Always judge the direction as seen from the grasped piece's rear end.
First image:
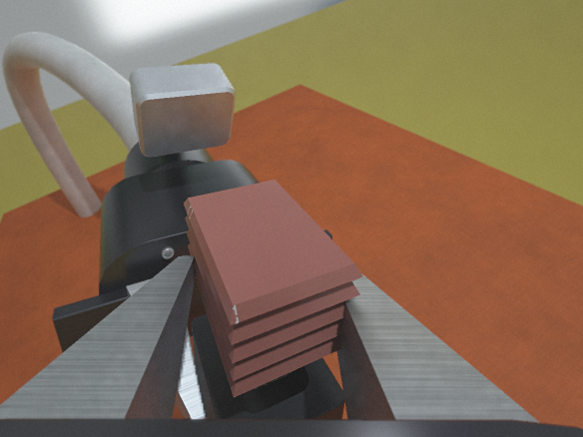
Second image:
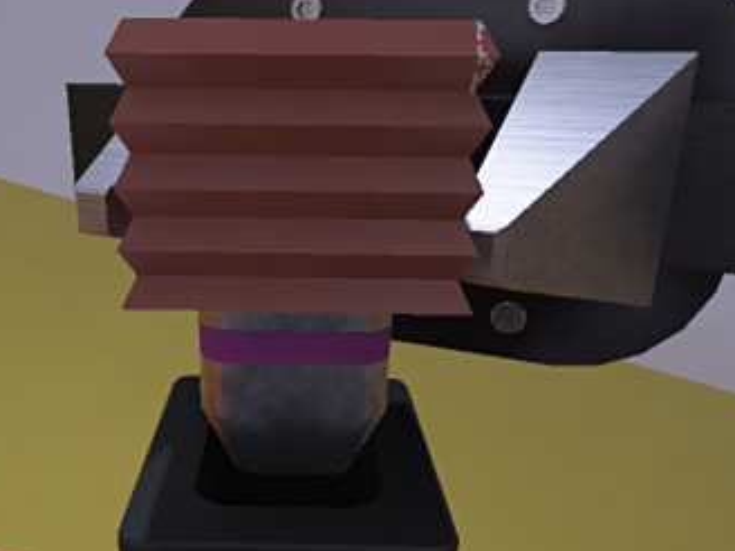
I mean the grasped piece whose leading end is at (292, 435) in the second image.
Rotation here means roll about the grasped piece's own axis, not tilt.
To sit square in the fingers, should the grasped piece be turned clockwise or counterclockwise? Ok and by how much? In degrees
Clockwise, 23°
